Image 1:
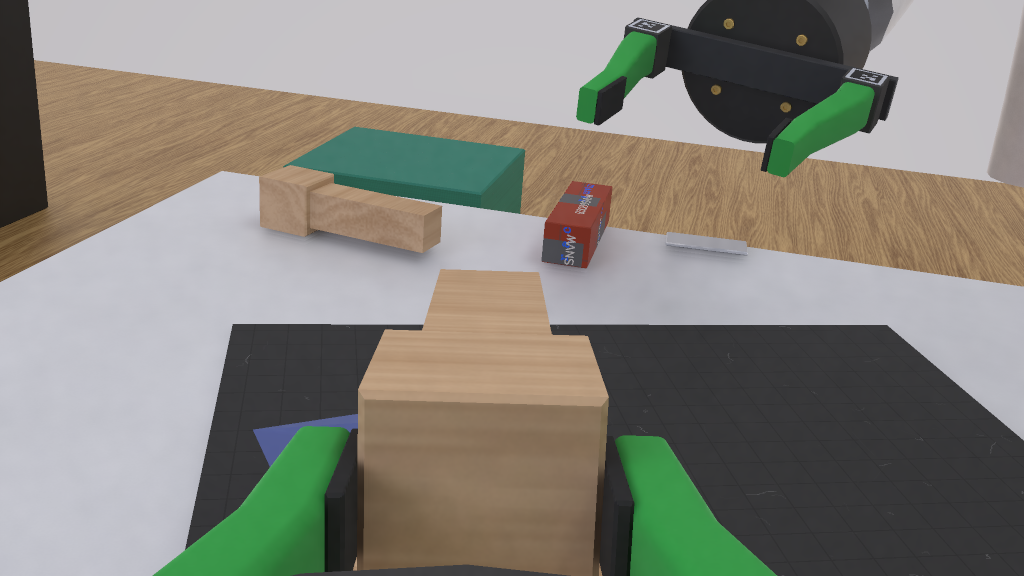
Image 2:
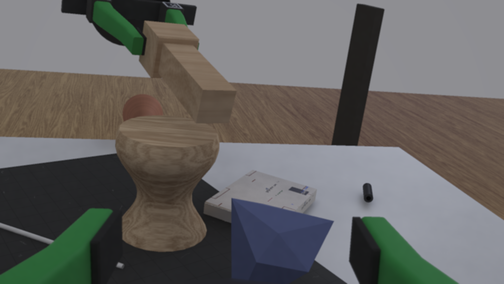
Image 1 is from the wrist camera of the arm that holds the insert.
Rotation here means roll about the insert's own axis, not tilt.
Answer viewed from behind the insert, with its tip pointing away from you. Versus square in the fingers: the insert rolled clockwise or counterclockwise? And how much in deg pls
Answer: 0°

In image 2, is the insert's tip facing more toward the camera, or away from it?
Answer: Toward

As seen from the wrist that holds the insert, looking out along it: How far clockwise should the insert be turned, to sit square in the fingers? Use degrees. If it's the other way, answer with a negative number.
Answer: 0
